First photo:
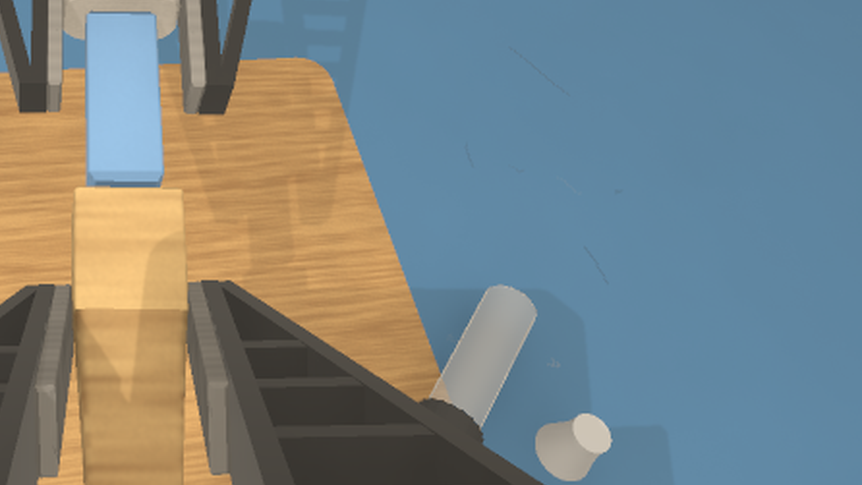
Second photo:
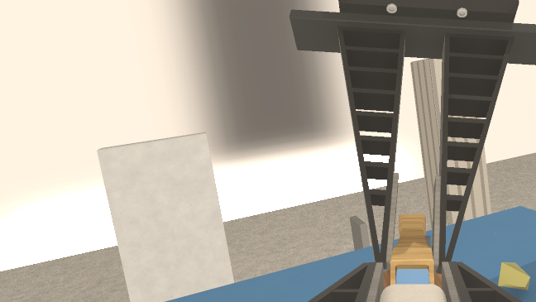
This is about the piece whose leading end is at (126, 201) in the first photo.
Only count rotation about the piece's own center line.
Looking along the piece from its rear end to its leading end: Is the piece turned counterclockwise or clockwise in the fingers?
Clockwise
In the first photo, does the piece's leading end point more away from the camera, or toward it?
Away
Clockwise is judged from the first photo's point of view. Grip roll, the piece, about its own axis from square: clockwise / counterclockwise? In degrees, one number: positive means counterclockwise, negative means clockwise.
-5
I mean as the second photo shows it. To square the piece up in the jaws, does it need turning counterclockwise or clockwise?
Clockwise
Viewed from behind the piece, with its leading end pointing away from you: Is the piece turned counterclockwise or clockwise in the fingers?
Clockwise
